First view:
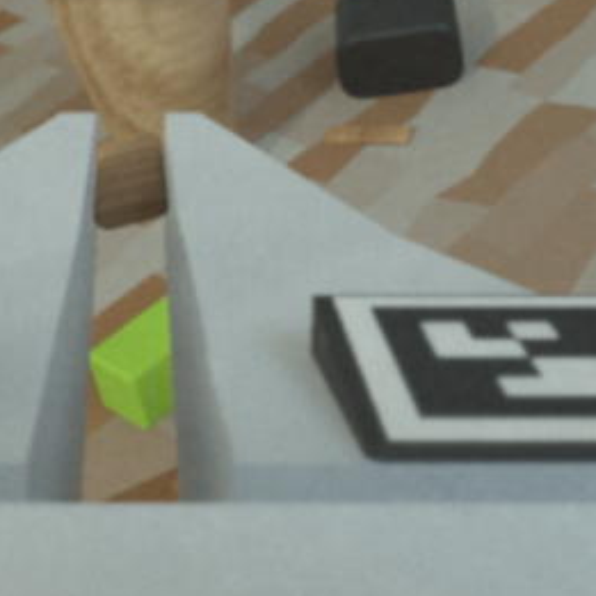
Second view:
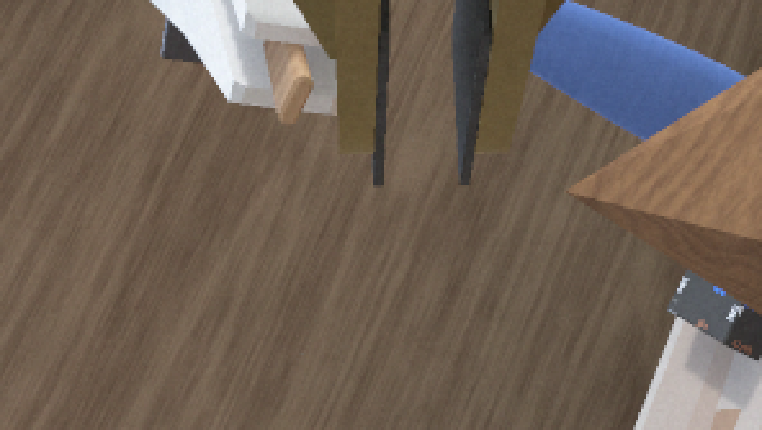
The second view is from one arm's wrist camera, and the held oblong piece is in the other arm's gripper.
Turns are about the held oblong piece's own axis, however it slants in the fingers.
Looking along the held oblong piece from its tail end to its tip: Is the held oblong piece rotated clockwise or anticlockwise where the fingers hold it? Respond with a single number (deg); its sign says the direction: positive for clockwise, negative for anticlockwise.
-14

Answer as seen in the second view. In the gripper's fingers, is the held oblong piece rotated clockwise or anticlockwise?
Clockwise

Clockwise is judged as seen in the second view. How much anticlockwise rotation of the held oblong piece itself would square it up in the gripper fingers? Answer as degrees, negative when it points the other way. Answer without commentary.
14

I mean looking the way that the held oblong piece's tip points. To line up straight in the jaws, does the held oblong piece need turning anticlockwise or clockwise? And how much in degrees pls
Clockwise, 14°
